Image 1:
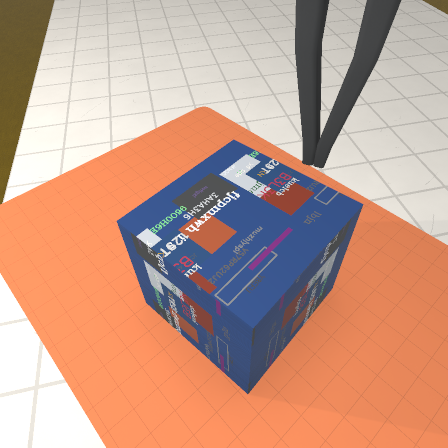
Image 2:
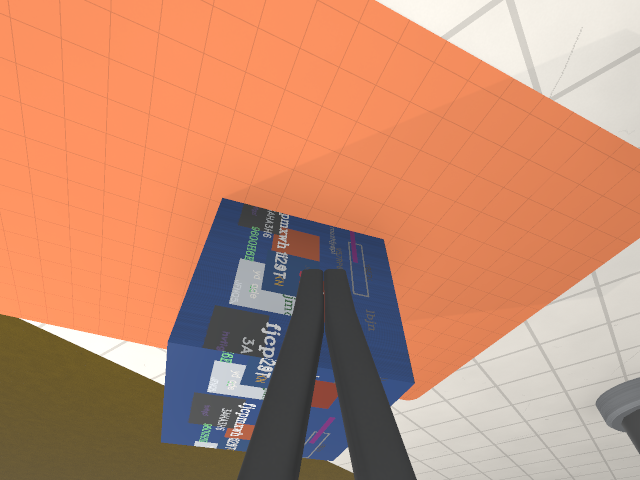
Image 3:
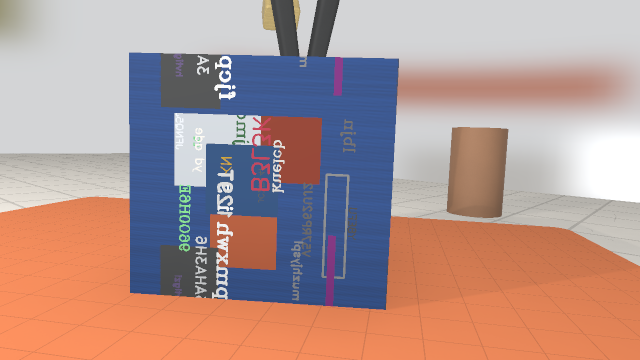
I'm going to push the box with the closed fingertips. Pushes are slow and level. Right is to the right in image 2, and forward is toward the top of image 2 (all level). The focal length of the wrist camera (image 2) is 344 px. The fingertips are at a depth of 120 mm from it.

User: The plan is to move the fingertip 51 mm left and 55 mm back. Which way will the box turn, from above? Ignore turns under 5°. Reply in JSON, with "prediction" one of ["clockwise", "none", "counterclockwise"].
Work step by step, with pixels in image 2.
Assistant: The push goes from (323, 282) to (211, 365).
In image 2, it goes mostly left.
The center of mass is at (279, 334). Projected to the push's height, it's at (274, 388).
The push's line passes above the center of mass.
Pushing left, above the center of mass, turns it counterclockwise.
Answer: {"prediction": "counterclockwise"}
